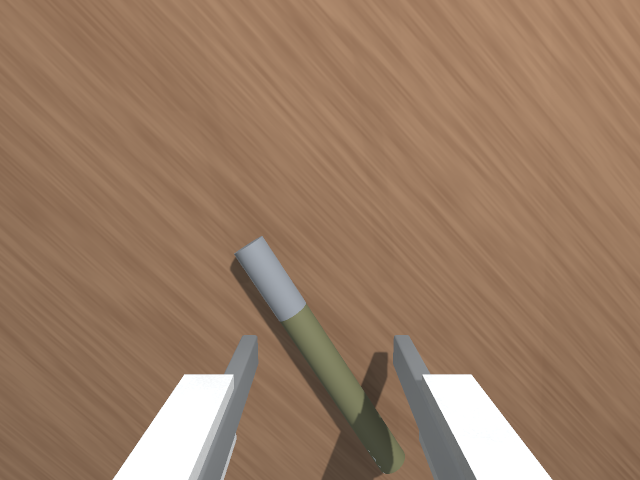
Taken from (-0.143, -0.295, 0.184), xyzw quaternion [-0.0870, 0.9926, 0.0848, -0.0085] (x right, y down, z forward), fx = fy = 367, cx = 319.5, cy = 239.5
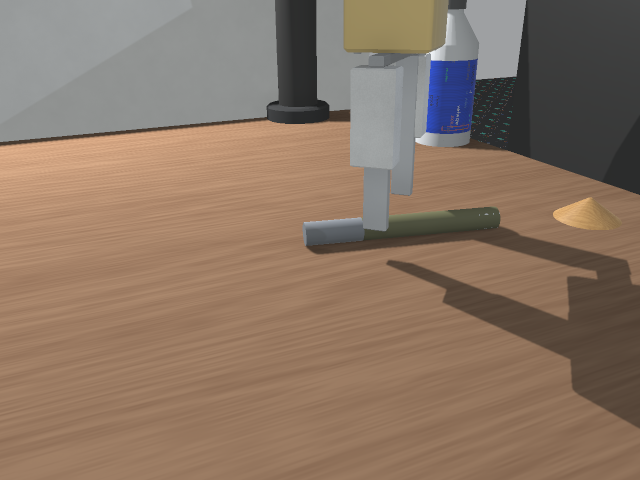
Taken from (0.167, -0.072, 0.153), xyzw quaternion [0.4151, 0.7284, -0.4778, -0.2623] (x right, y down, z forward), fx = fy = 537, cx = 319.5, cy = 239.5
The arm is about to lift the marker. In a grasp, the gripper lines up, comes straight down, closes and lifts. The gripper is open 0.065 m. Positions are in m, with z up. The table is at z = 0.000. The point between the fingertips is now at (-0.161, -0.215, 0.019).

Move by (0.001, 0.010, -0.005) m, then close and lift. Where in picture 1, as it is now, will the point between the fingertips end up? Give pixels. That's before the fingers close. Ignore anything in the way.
(319, 363)

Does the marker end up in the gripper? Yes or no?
No

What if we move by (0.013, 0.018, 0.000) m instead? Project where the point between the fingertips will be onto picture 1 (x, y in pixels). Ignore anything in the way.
(292, 379)

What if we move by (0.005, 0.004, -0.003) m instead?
(314, 351)
